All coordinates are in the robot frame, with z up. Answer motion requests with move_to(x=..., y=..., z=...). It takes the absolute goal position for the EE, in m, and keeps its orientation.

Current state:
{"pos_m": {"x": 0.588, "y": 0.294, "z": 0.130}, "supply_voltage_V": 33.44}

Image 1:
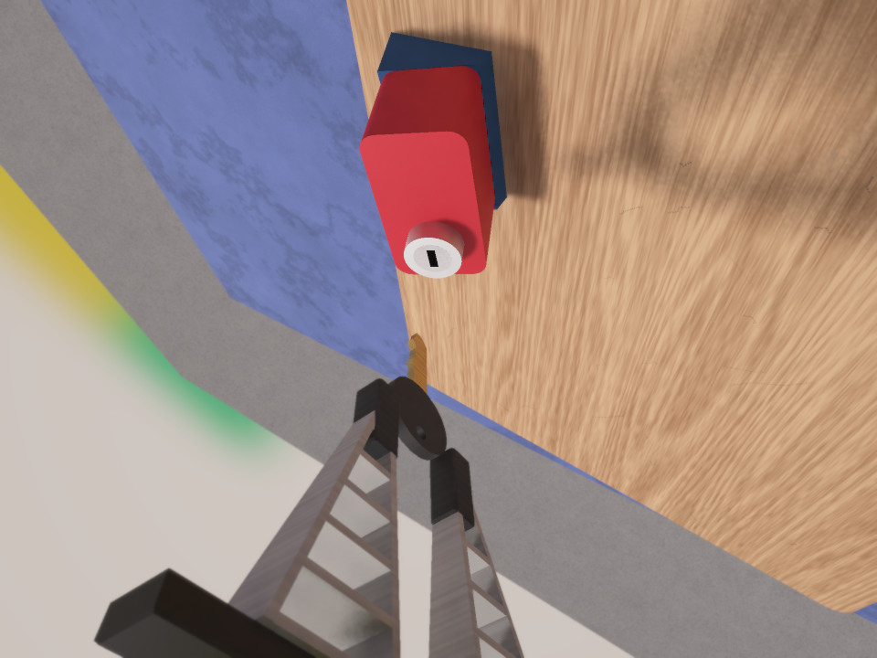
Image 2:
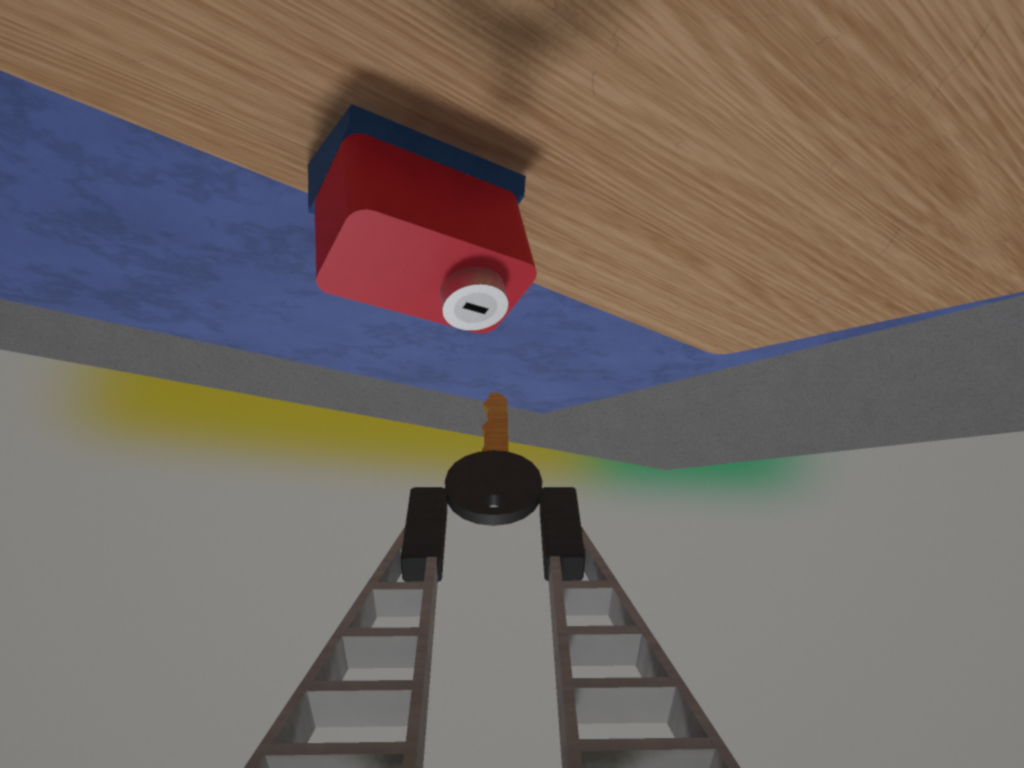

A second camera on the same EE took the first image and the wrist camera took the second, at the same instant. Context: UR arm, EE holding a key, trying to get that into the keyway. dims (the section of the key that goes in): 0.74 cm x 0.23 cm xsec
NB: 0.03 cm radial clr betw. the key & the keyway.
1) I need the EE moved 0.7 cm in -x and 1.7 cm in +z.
move_to(x=0.581, y=0.294, z=0.147)
